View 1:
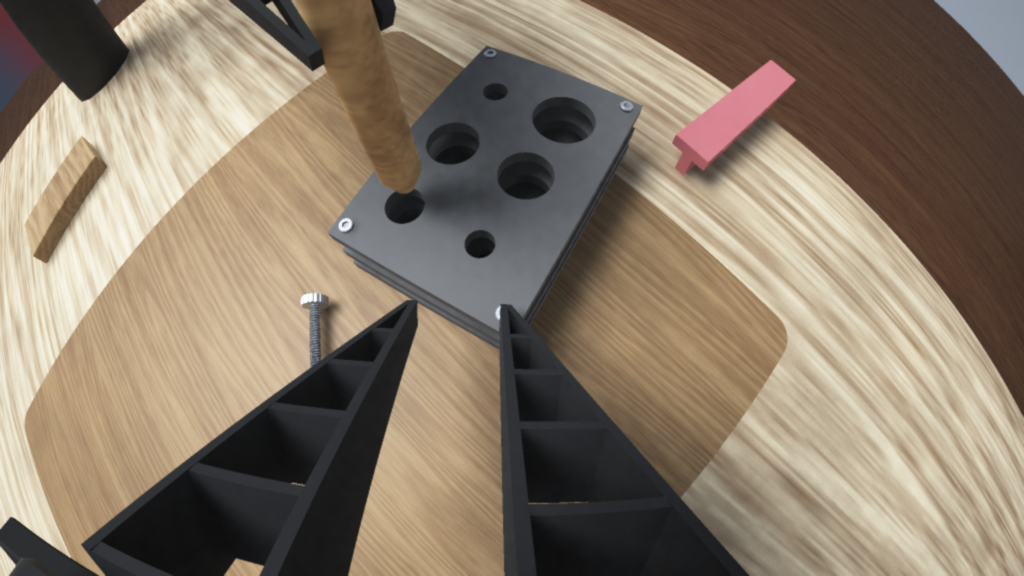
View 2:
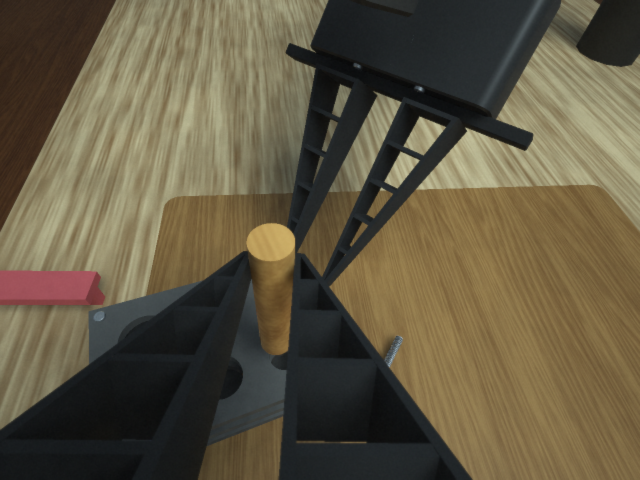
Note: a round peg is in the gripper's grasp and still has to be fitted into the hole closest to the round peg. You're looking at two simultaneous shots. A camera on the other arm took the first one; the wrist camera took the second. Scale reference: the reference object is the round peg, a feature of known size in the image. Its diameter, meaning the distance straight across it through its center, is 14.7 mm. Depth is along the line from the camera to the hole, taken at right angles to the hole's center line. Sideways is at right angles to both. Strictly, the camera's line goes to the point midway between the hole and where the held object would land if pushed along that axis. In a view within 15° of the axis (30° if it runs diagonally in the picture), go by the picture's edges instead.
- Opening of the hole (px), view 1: x=404, y=205
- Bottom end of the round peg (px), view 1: x=405, y=184
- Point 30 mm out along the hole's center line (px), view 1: x=381, y=155
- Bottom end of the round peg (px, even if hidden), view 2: x=277, y=347
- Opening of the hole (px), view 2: x=284, y=355
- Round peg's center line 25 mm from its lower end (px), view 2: x=275, y=324
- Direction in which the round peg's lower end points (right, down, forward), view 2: [-0.07, 0.62, 0.78]
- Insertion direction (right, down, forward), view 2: [-0.07, 0.61, 0.79]
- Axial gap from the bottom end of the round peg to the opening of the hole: 10 mm
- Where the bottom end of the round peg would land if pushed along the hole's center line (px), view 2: x=277, y=355
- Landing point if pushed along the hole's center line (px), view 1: x=412, y=199
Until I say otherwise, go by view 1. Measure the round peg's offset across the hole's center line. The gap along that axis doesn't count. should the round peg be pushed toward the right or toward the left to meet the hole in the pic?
toward the left
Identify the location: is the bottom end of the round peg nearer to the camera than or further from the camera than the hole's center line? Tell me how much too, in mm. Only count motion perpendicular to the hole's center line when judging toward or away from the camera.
1 mm further
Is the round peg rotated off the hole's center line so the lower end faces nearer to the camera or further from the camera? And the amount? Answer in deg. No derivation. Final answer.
0 degrees
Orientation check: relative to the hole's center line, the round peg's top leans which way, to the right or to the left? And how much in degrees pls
0 degrees
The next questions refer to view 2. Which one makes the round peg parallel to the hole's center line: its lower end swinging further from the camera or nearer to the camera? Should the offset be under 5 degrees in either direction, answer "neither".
neither
